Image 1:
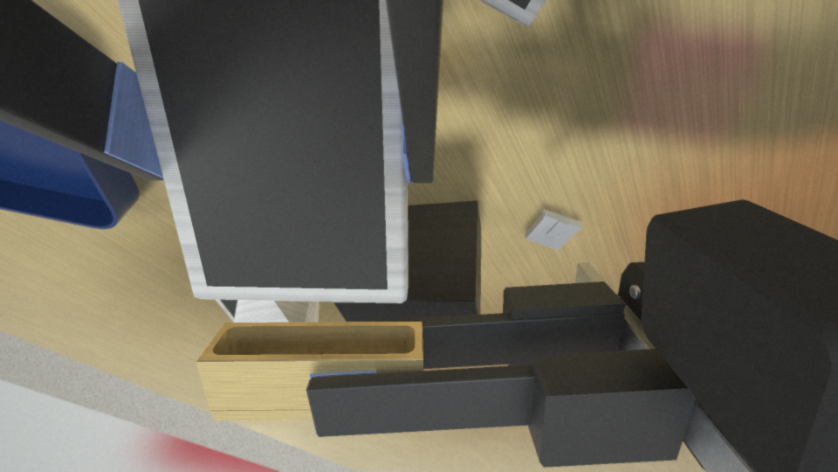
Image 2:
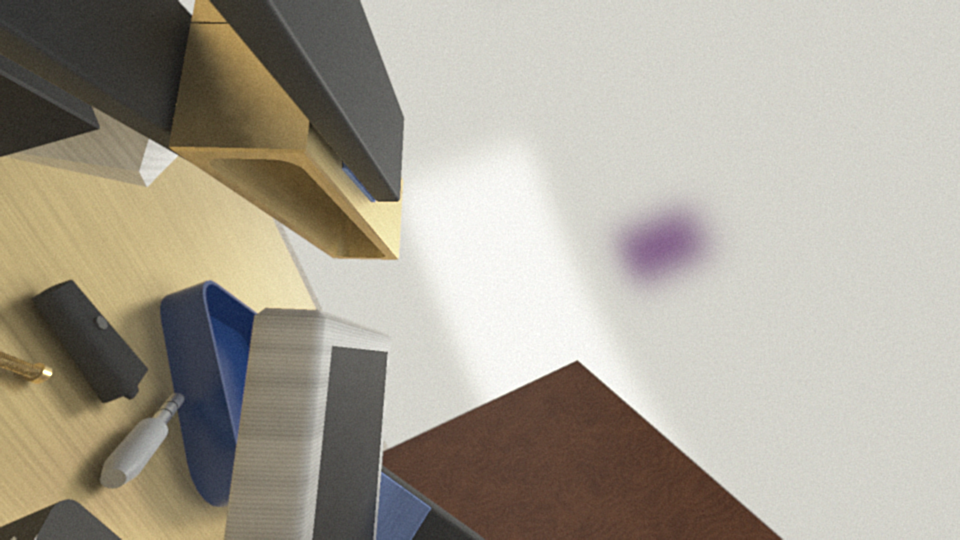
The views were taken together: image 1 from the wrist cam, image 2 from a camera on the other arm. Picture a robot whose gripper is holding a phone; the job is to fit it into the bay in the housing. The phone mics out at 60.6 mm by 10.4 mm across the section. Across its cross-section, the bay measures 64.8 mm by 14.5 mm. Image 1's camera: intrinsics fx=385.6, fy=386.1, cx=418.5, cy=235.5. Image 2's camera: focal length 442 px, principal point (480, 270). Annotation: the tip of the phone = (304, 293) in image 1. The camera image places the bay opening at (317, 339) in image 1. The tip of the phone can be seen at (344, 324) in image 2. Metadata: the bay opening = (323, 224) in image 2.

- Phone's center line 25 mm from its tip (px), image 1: (294, 213)
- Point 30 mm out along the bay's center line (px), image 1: (307, 258)
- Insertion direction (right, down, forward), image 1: [0.00, 0.92, 0.40]
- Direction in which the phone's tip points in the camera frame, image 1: [-0.01, 0.92, 0.39]
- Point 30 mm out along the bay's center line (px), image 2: (309, 363)
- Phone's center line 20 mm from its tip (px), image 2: (334, 424)
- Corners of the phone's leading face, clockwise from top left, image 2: (264, 307), (319, 309), (387, 333), (358, 332)
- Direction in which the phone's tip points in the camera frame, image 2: [0.04, -0.98, 0.20]
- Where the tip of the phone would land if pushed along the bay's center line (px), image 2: (353, 225)
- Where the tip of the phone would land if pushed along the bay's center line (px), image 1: (312, 352)
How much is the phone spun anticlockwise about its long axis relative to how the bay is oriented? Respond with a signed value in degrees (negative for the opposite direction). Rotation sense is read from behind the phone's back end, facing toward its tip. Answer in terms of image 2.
-2.4
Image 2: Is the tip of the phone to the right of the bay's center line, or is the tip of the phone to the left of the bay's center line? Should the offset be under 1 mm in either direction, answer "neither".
Right
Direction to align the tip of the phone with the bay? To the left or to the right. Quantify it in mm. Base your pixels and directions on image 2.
6.1 mm left
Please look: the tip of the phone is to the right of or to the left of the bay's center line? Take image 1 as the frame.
Left
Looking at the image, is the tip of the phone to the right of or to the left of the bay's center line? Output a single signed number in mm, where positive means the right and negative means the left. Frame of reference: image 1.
-2.1
